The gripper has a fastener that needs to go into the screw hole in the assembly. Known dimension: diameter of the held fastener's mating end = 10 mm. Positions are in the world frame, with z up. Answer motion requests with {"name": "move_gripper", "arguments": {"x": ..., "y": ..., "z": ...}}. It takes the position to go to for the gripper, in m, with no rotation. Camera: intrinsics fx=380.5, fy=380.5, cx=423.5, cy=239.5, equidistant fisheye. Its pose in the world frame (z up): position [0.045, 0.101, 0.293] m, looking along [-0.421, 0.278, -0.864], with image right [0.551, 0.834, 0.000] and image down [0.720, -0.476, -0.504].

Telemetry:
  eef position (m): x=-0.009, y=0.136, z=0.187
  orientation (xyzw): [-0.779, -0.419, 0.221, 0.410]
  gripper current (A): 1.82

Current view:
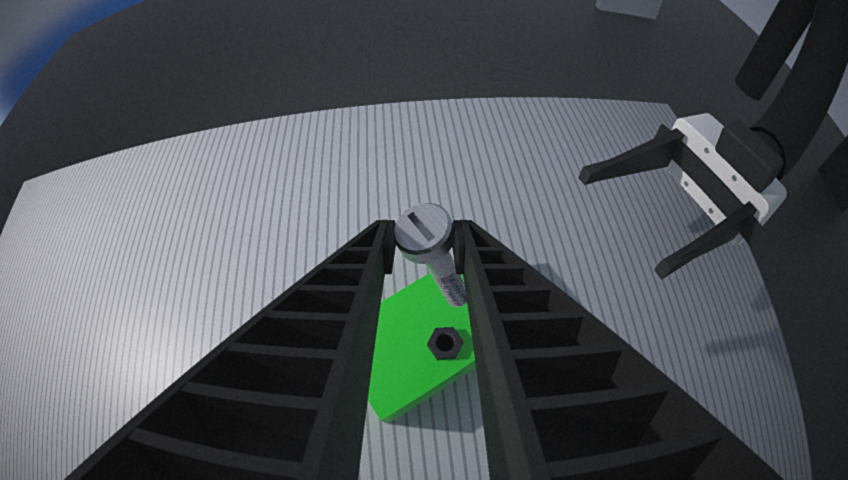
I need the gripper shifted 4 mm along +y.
{"name": "move_gripper", "arguments": {"x": -0.009, "y": 0.140, "z": 0.187}}
